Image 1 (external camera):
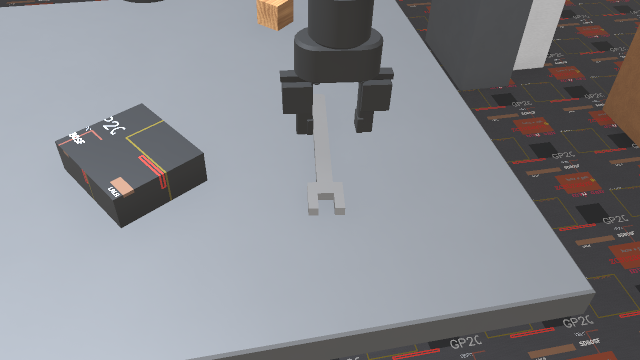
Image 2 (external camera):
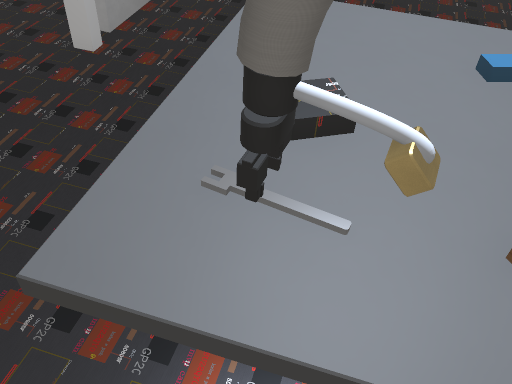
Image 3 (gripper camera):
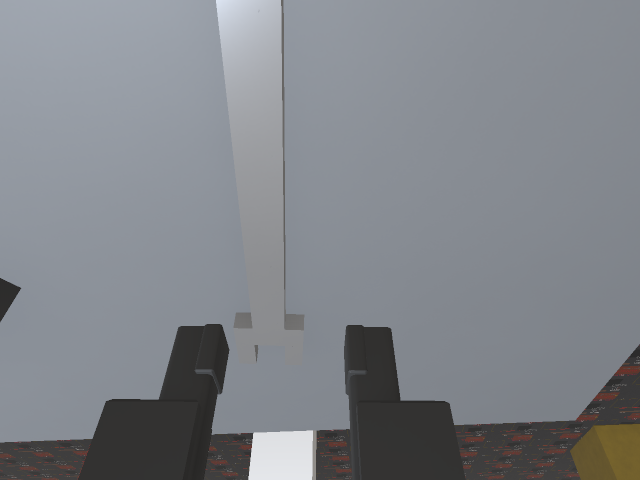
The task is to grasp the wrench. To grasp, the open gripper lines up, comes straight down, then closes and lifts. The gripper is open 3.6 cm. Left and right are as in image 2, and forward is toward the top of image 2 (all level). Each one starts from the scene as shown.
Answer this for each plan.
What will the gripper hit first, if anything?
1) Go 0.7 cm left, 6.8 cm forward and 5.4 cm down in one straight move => The wrench
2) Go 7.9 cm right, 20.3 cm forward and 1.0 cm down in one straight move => The box
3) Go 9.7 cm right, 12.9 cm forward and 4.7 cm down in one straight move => The box
